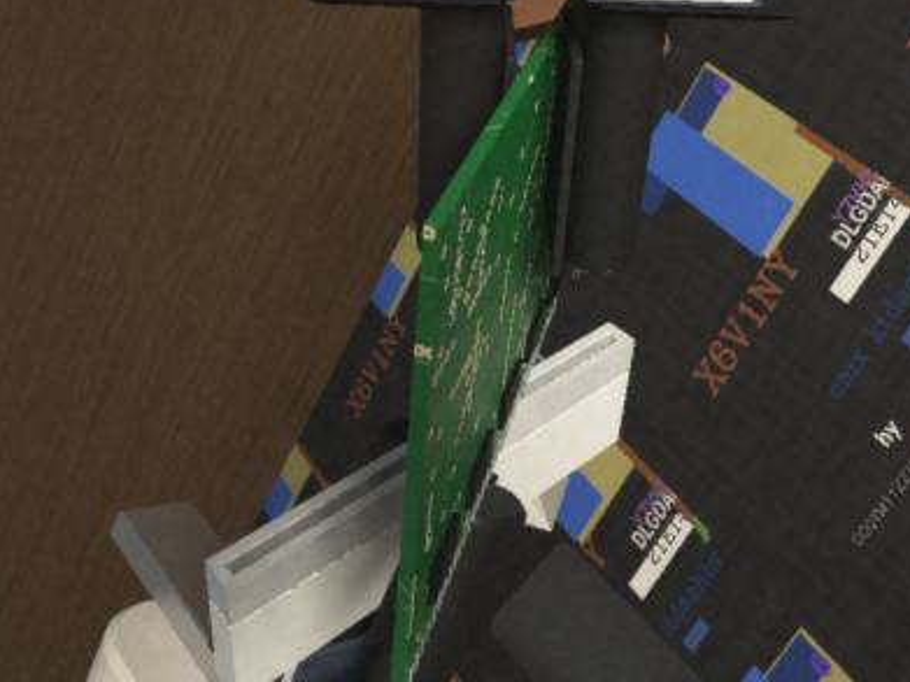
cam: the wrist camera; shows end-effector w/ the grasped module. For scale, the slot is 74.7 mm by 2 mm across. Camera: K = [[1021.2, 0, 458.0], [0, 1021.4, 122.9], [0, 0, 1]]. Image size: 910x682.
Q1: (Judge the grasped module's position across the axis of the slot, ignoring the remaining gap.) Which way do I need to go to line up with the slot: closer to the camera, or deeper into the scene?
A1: Deeper into the scene.
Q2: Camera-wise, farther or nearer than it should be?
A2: Nearer
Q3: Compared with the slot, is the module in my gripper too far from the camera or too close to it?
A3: It's too close to the camera.
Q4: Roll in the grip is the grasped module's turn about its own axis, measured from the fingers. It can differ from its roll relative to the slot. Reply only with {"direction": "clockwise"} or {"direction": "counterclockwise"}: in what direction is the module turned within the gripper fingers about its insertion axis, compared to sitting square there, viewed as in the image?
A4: {"direction": "clockwise"}
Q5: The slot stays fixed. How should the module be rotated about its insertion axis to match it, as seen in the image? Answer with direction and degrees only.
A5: clockwise 30.9 degrees
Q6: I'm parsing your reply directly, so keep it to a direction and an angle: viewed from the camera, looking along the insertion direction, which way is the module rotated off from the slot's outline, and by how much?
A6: counterclockwise 30.9°
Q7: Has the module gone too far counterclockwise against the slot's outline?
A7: Yes
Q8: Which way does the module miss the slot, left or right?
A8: right
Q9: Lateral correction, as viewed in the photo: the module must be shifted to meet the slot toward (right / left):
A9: Left
